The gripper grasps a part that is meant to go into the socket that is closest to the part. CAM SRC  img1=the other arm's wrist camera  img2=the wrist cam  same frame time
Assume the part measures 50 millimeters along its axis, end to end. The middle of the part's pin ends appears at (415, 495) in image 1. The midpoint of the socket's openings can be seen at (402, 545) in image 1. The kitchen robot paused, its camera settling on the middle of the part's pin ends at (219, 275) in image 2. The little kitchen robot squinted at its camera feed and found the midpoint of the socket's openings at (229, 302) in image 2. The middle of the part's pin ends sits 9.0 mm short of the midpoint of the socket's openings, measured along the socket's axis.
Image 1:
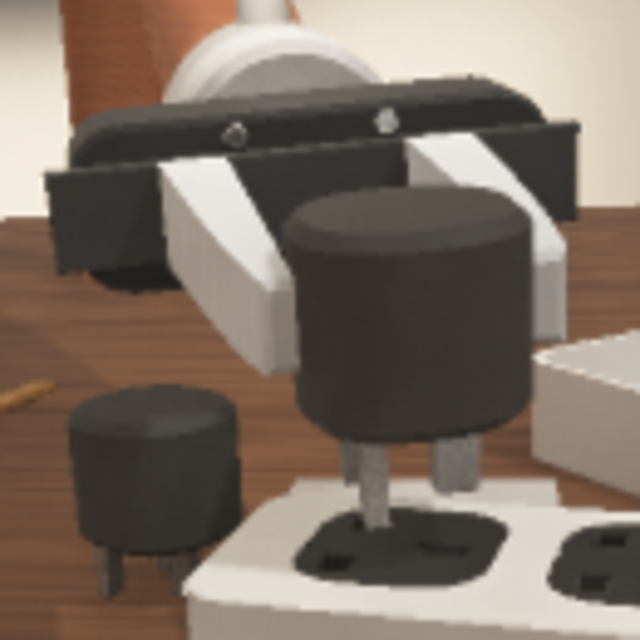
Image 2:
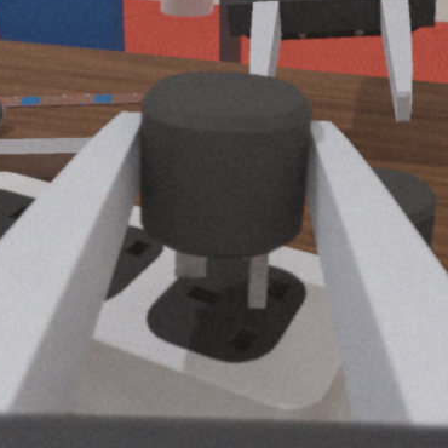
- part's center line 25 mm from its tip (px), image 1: (410, 359)
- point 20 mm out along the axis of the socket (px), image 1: (401, 438)
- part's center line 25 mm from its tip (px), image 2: (223, 188)
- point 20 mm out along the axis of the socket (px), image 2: (229, 237)
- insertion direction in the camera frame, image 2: [-0.02, 0.95, 0.32]
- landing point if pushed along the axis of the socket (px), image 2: (219, 304)
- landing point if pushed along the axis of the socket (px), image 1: (415, 542)
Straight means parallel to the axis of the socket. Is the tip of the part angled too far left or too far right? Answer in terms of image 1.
Too far right
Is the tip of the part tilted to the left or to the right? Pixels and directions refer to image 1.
The tip is tilted to the right.
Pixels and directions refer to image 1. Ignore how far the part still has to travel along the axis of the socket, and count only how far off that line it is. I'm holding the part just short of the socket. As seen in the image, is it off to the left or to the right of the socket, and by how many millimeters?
To the right, 2 mm
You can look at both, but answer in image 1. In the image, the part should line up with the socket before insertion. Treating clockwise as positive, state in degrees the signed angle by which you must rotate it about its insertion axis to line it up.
+26°
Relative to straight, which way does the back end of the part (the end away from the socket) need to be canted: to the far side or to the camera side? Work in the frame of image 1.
Far side
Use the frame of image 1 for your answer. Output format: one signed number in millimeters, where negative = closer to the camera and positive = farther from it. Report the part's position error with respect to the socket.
1
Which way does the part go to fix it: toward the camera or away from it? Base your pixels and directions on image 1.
Toward the camera, 1 mm.
